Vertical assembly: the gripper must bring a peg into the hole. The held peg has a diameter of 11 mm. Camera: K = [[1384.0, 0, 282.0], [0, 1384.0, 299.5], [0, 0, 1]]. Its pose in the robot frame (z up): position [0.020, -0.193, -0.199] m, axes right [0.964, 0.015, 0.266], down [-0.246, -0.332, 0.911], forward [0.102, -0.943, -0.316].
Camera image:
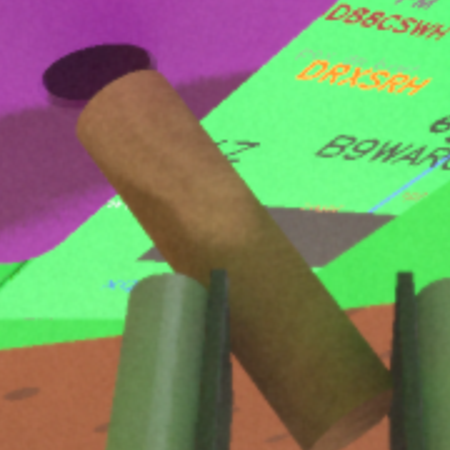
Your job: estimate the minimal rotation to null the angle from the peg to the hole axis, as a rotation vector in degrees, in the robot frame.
[4, -19, 0]
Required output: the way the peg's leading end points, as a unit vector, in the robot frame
[-0.33, -0.06, -0.94]
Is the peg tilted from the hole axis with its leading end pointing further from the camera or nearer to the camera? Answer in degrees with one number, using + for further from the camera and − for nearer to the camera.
+3
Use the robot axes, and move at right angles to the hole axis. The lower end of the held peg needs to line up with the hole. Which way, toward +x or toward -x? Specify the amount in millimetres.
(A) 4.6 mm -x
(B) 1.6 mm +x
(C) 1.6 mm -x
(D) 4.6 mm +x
C
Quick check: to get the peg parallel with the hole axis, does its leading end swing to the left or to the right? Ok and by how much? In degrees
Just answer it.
Right, 19°
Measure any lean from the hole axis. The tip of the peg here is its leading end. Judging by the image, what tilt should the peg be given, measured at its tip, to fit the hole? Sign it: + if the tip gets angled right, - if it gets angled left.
19°
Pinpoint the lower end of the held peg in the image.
[122, 108]
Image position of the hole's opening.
[98, 77]
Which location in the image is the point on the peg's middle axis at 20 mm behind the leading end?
[229, 253]
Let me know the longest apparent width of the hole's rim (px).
110 px
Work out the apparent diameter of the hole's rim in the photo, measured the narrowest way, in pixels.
54 px
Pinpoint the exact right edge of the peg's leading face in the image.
[167, 82]
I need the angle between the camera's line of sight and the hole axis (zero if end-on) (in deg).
61°
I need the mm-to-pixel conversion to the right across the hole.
9.7
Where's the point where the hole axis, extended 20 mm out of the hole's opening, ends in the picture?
[143, 250]
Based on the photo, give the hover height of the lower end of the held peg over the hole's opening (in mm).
4.2 mm
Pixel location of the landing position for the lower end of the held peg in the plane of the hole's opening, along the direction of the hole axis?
[112, 73]
